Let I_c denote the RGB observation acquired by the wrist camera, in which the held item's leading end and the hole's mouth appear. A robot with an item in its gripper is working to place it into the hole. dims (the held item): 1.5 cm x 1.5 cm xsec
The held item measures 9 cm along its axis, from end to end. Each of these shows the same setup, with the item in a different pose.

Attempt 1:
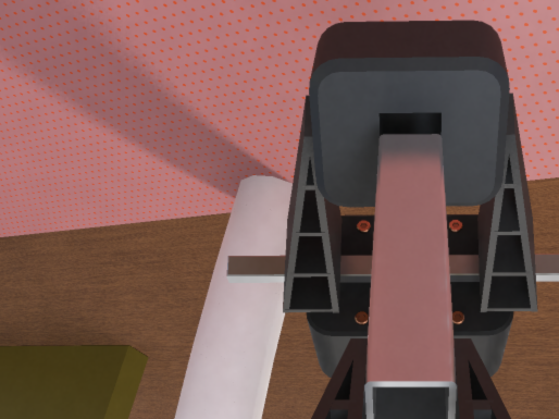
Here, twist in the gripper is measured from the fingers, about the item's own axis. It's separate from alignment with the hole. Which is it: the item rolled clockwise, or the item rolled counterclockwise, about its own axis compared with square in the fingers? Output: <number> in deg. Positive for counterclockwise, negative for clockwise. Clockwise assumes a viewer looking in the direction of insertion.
0

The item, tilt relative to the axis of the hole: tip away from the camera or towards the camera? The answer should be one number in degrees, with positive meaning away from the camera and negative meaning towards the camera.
0

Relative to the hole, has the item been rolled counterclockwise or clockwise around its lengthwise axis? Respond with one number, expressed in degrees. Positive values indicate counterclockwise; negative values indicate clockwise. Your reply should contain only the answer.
0

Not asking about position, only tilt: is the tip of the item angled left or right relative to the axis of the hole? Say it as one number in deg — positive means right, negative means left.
0

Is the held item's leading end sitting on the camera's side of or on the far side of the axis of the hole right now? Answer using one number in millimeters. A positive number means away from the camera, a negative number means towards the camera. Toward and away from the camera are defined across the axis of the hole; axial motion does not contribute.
0

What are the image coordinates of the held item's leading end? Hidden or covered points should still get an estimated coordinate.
(410, 163)

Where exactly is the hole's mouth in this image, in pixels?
(410, 142)

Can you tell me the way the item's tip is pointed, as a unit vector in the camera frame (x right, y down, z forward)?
[0.02, -0.66, 0.75]

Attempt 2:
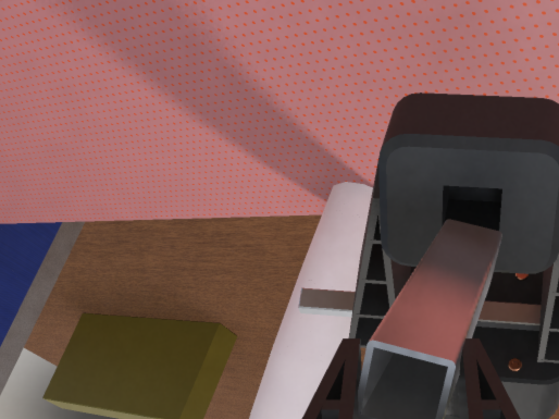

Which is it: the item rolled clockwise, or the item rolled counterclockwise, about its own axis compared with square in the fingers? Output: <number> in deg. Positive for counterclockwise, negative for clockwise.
-12

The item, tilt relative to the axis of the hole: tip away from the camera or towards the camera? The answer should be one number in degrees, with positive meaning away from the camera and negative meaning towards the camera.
18

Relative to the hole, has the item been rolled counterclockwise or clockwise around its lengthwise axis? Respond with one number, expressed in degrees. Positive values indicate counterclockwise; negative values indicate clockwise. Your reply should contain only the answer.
-9

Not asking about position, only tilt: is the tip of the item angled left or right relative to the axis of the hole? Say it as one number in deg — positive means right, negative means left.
5

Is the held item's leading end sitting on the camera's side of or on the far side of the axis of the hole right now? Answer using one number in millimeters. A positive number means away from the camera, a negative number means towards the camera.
3

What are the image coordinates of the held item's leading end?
(467, 253)

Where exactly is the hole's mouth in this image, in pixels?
(471, 213)

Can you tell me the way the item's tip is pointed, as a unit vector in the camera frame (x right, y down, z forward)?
[0.20, -0.39, 0.90]

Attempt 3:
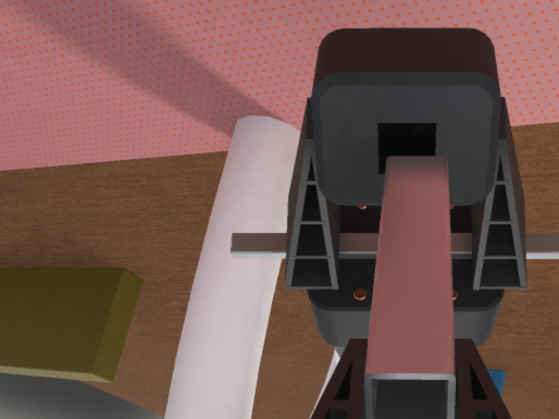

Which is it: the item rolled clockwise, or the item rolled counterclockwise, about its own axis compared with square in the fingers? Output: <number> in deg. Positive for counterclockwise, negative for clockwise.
0

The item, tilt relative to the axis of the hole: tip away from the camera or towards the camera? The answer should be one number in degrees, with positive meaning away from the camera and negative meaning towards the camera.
10

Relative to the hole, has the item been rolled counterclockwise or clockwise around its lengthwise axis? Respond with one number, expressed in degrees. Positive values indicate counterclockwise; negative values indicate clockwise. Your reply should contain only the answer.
0

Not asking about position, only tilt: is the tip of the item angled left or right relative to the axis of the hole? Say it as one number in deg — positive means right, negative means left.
1

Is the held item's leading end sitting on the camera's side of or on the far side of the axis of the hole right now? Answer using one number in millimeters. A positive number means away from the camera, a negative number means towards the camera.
-3

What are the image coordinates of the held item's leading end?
(417, 184)

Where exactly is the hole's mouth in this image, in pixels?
(406, 148)

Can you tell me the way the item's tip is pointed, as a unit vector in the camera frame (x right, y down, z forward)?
[0.04, -0.60, 0.80]

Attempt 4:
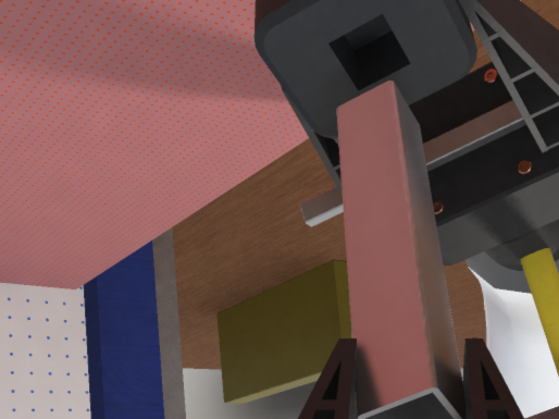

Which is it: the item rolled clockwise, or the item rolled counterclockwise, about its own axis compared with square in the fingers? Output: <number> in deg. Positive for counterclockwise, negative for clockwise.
27

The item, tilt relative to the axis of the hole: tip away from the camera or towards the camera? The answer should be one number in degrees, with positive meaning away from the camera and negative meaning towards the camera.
0

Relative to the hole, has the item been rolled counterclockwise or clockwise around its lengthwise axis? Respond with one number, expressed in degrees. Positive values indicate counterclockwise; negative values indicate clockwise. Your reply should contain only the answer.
0

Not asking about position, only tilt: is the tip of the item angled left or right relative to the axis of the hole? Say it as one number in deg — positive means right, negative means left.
0

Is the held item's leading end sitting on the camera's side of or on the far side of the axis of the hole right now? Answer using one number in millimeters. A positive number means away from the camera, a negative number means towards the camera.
0

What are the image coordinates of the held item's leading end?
(378, 118)

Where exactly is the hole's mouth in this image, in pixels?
(370, 53)

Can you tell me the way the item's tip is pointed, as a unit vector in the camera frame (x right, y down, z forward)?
[-0.07, -0.77, 0.63]

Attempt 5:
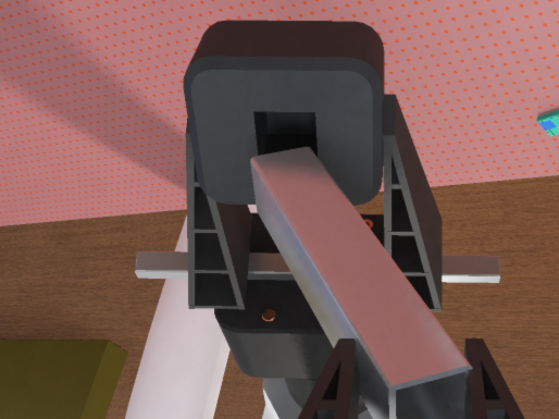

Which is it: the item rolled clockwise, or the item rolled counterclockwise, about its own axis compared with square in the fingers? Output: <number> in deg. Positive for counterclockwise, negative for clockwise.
0

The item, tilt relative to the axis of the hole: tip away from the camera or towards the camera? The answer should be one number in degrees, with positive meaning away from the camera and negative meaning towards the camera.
8

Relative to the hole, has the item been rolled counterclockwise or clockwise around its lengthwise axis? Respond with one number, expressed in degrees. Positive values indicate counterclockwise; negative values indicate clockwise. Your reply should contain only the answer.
1

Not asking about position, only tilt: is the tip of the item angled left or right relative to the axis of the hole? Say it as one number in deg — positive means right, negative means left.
-21

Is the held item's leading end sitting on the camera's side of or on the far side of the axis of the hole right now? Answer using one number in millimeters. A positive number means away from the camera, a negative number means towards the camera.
1

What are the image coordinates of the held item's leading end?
(283, 180)

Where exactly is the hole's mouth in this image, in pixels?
(286, 140)

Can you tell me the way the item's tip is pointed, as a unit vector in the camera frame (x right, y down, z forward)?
[-0.36, -0.60, 0.72]
